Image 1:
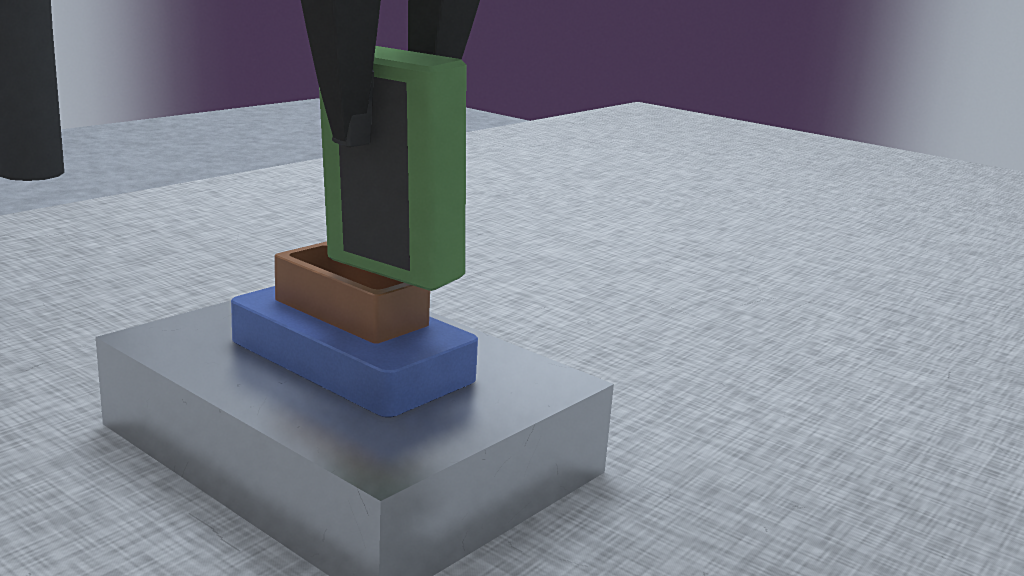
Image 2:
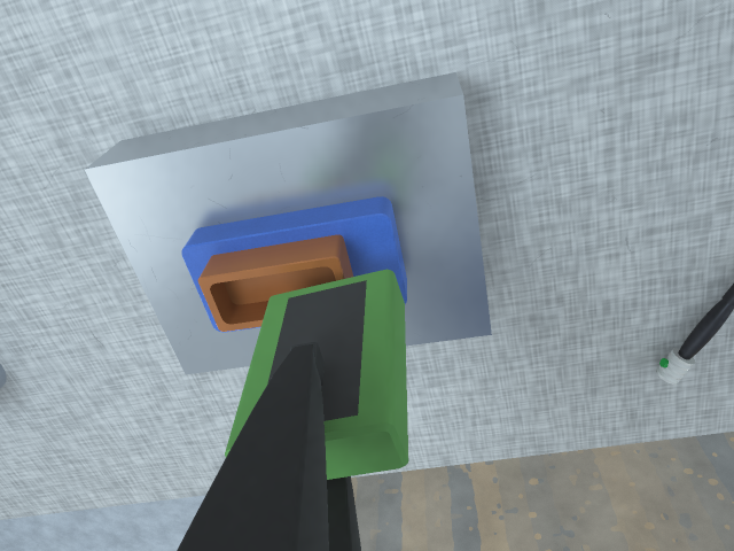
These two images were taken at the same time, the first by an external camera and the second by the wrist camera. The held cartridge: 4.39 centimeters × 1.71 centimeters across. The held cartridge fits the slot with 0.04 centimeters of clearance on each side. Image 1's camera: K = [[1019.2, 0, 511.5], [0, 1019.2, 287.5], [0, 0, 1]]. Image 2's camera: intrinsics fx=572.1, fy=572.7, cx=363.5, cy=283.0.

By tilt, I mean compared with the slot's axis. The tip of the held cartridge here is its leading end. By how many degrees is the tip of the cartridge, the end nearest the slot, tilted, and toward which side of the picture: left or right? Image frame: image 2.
2° to the left
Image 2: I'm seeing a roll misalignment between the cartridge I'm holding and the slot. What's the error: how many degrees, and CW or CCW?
5° CCW
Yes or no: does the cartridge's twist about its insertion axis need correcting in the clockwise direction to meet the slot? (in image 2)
Yes
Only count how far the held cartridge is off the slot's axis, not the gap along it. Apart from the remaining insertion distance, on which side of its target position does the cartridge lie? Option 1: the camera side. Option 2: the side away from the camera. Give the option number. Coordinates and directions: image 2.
1
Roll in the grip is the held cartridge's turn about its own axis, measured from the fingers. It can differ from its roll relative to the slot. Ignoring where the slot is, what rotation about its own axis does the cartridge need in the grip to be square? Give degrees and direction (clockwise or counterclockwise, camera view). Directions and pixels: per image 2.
5° clockwise
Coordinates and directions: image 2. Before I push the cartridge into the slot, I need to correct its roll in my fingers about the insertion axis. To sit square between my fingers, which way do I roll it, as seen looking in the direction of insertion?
Clockwise
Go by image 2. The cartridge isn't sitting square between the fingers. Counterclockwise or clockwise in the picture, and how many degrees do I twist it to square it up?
Clockwise, 5°
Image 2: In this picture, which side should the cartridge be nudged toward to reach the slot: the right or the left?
It should be nudged toward the left.
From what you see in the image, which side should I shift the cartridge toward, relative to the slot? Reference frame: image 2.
The left
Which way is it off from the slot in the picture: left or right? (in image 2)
Right
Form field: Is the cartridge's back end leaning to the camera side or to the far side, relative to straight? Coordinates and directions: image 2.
The back end leans 3° to the far side.
